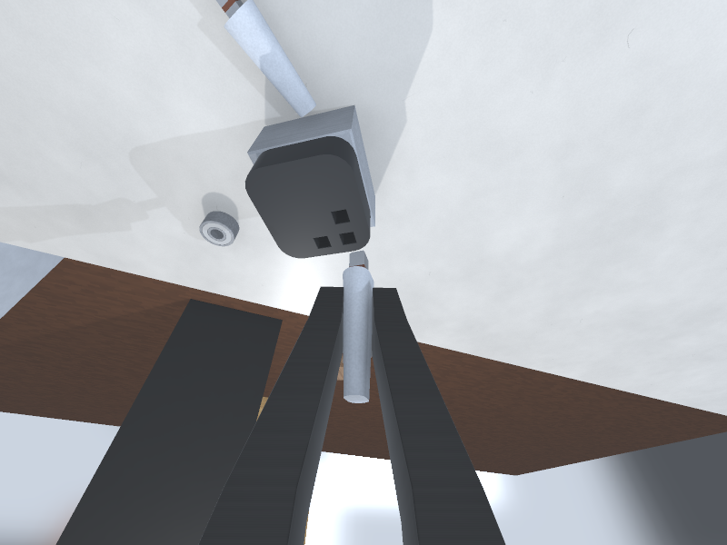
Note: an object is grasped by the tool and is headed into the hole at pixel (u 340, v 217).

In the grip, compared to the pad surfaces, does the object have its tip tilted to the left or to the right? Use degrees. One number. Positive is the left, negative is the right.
0

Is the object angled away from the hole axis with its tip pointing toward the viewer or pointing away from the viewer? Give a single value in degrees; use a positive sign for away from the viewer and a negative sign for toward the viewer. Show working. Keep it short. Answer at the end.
Tip at [359, 255]
50 mm back along its center line: [357, 370]
If it were straight, that would be at [352, 363]
The difference has a component of 7.9 px away from the viewer
At about 1.38 px/mm, that's 7.9 / 1.38 = 5.7 mm
Its tail end leans asin(5.7 / 50) = 7° that way, so its tip points toward the viewer
=> -7

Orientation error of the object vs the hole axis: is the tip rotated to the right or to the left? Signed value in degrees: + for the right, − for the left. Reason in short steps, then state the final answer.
Tip at [359, 255]
50 mm back along its center line: [357, 370]
If it were straight, that would be at [352, 363]
The difference has a component of 5.6 px to the right
At about 3.07 px/mm, that's 5.6 / 3.07 = 1.8 mm
Its tail end leans asin(1.8 / 50) = 2° that way, so its tip points to the left
=> -2

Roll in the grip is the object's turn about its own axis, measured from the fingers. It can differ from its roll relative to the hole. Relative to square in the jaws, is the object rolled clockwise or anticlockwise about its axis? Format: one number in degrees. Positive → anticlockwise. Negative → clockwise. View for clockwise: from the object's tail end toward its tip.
17
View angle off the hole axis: 37 degrees
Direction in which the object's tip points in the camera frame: [0.01, -0.80, 0.60]

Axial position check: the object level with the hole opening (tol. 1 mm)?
No
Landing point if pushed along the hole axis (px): [361, 218]
